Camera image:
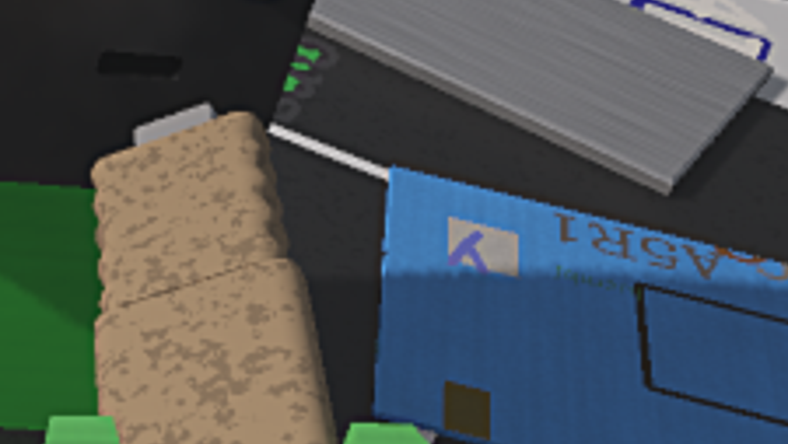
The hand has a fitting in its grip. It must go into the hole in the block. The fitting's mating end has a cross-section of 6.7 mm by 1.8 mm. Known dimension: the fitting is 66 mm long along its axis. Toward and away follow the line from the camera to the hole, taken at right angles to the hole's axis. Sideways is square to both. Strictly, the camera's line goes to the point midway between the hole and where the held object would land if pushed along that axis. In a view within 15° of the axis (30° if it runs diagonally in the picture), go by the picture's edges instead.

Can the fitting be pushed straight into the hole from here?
No. Swing the fitting's back end 5° right and 3° to the far side, pivoting on its leading end. Roll it 34° clockwise, as seen from its back end. Shift the fitting 1.4 mm left and 1.4 mm to the near side. Then guide it straight in.
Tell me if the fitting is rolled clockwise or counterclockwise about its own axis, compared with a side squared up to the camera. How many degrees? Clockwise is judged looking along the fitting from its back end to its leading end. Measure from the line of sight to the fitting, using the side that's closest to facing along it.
counterclockwise, 14°
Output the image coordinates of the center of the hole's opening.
[139, 66]
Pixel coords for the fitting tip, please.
[175, 123]
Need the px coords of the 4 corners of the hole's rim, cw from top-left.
[101, 50], [185, 57], [177, 81], [94, 74]
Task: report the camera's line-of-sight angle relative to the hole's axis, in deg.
35°
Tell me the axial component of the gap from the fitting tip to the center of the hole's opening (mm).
7.5 mm
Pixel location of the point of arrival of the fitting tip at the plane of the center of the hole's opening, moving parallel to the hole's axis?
[160, 73]
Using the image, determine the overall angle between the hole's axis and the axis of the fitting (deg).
6°
